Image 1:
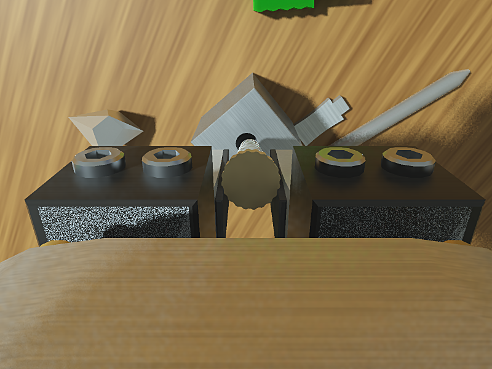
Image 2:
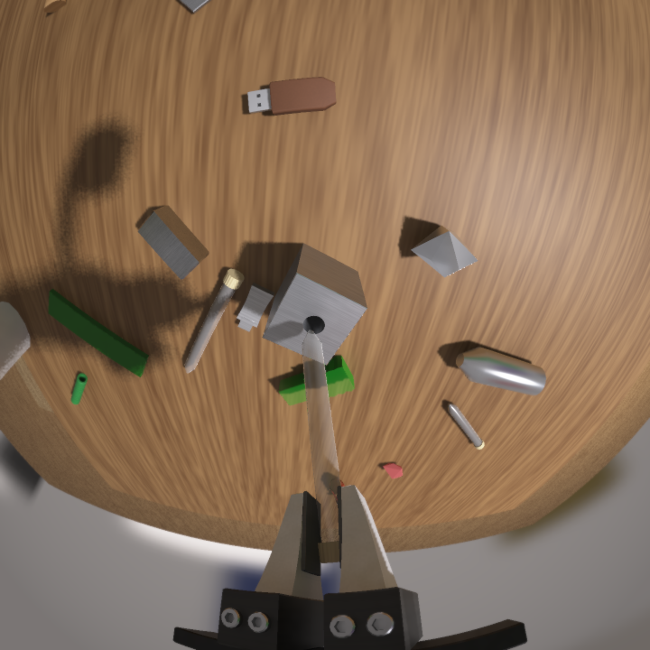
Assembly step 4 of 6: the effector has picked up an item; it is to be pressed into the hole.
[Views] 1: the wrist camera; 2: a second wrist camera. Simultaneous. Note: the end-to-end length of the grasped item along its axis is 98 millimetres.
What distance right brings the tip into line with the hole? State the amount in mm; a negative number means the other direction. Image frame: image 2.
1.5
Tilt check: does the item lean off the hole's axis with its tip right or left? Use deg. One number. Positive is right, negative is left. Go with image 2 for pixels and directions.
-7
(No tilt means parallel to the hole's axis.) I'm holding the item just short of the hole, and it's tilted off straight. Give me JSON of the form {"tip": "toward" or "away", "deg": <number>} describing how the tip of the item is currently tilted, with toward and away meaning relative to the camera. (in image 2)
{"tip": "toward", "deg": 15}
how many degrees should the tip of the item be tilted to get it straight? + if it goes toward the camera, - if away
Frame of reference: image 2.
-15°
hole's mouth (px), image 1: [246, 143]
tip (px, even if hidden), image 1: [249, 147]
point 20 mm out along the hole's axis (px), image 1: [246, 158]
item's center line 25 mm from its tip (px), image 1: [249, 152]
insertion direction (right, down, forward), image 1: [0.00, -0.44, 0.90]
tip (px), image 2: [310, 331]
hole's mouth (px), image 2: [313, 325]
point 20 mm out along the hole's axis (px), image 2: [312, 350]
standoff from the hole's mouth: 5.3 mm
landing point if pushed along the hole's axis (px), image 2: [310, 325]
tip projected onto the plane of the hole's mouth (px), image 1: [249, 144]
